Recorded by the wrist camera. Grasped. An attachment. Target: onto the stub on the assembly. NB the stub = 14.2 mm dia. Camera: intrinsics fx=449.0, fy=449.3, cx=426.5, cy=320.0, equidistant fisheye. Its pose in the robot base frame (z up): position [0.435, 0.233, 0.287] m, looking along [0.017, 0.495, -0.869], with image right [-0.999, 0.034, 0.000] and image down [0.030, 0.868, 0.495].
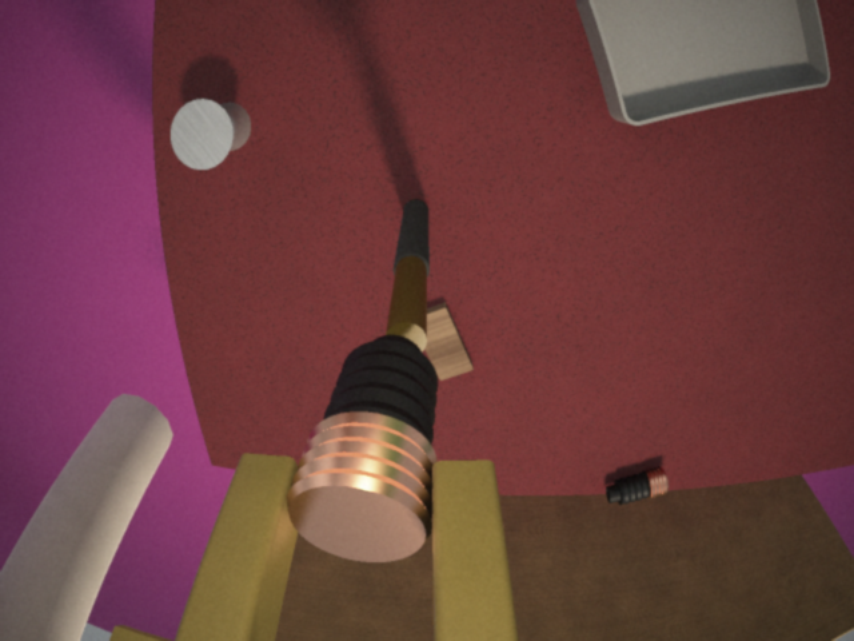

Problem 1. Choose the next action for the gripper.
Tilt the attachment's rear end 4 deg to the right, pivoting on its leading end. Shift the attachment 3 mm to the right. Then guide it straight on.
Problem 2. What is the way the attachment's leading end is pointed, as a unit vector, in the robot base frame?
[-0.07, -0.01, -1.00]
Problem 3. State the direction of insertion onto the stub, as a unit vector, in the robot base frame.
[0.00, 0.00, -1.00]
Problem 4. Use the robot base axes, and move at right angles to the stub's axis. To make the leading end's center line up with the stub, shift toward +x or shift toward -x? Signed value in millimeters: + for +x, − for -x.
-3
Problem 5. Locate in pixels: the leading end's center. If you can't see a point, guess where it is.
(394, 359)
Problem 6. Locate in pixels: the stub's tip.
(405, 340)
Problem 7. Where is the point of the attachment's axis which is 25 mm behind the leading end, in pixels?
(382, 411)
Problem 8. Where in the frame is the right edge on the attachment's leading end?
(423, 363)
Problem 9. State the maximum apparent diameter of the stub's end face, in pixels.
42
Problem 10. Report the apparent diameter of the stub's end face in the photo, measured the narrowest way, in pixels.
35
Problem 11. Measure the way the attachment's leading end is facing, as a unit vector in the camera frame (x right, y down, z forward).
[0.07, -0.50, 0.86]
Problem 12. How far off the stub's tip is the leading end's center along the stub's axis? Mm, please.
12 mm
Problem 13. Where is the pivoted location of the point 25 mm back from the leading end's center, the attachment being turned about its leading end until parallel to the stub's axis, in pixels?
(388, 411)
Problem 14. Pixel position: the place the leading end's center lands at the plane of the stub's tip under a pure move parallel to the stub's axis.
(396, 339)
